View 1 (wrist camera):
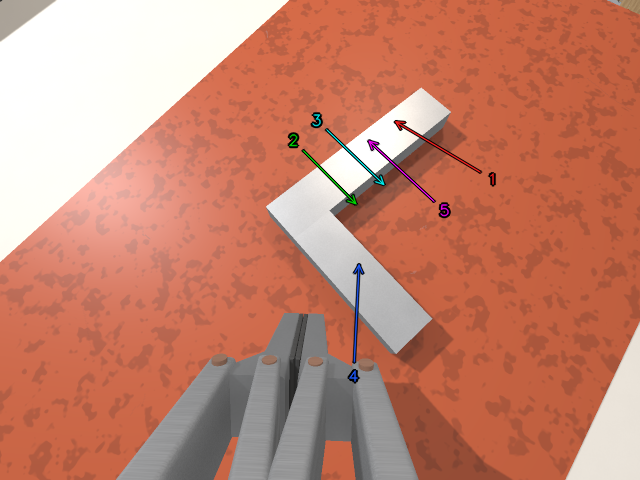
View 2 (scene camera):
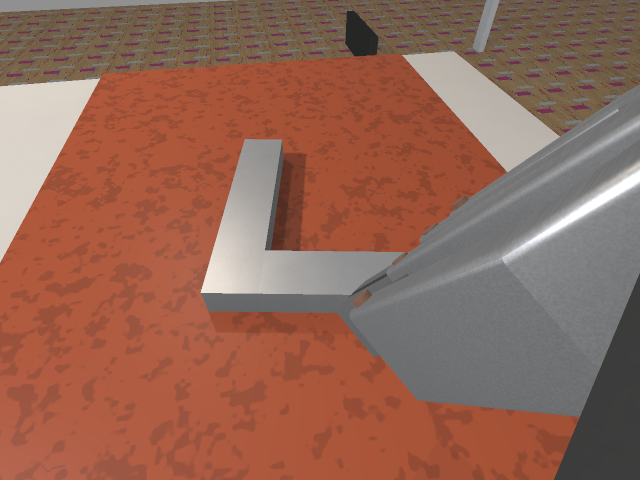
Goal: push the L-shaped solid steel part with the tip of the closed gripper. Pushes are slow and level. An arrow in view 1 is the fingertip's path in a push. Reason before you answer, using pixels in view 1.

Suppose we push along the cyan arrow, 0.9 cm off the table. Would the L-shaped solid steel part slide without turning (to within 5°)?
Center of mass: (360, 205)
Path: (326, 129) to (383, 184)
Looking along the push, its line passes 2.0 cm left of the center of mass.
Pushing on the left turns it clockwise.
Answer: No
